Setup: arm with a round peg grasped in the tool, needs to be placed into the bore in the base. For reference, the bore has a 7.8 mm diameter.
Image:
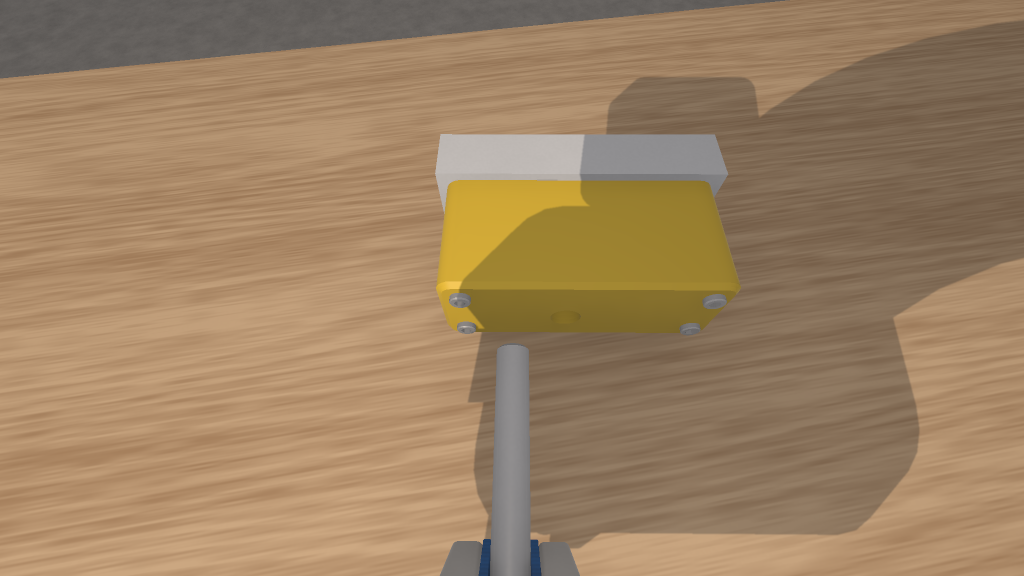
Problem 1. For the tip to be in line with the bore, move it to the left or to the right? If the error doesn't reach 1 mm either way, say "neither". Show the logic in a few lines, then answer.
Tip at [512, 348], bore at [565, 317]
Gap along the axis ≈ 10.3 mm
Pushed straight in, it lands at [513, 308]
Its miss has a component of 51.9 px to the left
Scale that way ≈ 3.99 px/mm
Offset = 51.9 / 3.99 = 13.0 mm
Answer: right
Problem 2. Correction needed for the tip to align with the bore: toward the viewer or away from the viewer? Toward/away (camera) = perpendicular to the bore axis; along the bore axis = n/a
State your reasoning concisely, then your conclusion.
Tip at [512, 348], bore at [565, 317]
Gap along the axis ≈ 10.3 mm
Pushed straight in, it lands at [513, 308]
Its miss has a component of 9.9 px toward the viewer
Scale that way ≈ 1.75 px/mm
Offset = 9.9 / 1.75 = 5.7 mm
Answer: away
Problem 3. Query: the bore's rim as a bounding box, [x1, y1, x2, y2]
[550, 310, 580, 323]
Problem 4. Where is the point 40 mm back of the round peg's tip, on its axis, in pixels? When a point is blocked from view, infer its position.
[510, 549]
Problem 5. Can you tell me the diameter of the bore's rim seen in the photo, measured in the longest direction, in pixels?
31 px
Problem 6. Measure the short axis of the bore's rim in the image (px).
13 px
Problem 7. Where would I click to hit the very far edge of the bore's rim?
[564, 323]
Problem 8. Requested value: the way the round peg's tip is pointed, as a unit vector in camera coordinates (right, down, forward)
[0.01, -0.87, 0.49]
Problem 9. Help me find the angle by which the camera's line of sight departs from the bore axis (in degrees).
65 degrees
